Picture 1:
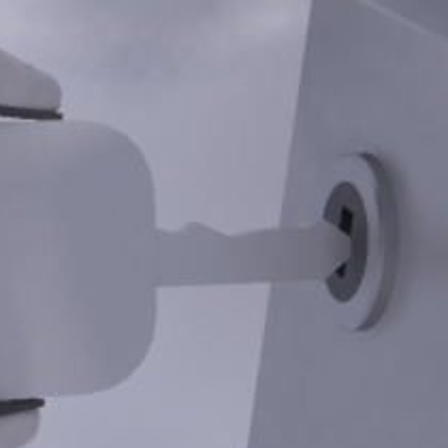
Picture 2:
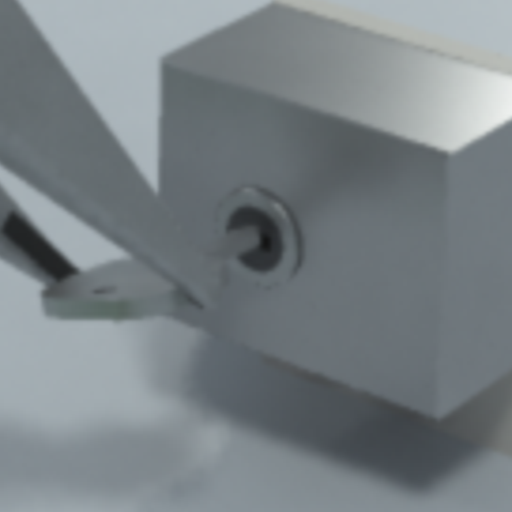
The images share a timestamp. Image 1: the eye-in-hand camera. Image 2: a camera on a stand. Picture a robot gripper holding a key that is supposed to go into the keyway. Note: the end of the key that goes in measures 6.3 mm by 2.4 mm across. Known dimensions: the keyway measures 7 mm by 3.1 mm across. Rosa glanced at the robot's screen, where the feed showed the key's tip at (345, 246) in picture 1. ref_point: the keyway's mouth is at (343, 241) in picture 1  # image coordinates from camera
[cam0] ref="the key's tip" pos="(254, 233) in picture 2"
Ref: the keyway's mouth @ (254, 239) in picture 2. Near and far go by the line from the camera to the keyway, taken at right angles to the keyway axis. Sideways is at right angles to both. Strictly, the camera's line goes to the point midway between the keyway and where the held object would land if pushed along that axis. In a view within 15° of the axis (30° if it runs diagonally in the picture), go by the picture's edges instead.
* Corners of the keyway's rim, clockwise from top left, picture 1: (342, 204), (354, 213), (344, 279), (332, 269)
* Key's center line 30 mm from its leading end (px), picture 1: (61, 257)
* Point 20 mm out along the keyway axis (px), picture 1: (152, 237)
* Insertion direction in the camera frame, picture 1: [0.99, 0.02, 0.16]
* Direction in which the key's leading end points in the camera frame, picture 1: [0.97, -0.03, 0.25]
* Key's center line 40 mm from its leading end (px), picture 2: (113, 297)
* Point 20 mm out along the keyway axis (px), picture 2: (183, 280)
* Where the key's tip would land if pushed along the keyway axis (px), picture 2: (255, 232)
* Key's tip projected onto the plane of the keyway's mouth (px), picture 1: (347, 246)

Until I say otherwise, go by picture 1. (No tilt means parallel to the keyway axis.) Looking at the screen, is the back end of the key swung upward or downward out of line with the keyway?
downward

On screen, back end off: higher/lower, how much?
Lower, 3°

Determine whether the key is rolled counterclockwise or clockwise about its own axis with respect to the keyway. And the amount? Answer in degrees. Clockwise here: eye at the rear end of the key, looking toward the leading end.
Counterclockwise, 16°

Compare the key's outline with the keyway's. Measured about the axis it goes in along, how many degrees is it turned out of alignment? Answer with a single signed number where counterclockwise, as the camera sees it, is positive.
+16 degrees

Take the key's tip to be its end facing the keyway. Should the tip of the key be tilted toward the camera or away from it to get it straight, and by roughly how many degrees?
Toward the camera, 5°

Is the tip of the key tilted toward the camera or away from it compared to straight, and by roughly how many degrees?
Away from the camera, 5°
